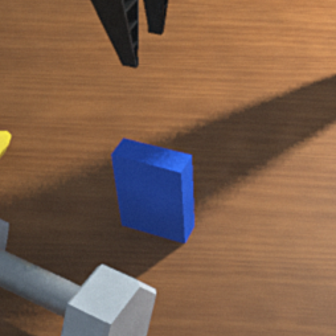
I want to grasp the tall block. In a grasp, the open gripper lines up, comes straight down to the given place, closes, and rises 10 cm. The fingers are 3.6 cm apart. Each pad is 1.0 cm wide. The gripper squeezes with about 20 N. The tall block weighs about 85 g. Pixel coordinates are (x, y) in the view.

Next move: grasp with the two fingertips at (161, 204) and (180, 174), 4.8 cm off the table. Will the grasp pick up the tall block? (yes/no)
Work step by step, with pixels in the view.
Way in: clear.
The fingers overlap it by 3.2 cm from their tips.
Width at the pads: 1.9 cm
Once gripped, the pads press on it head-on.
Weight: about 85 g
Center of mass: (155, 192), 1.4 cm horizontally from the middle of where it's gripped
The pads can hold that.
Answer: yes
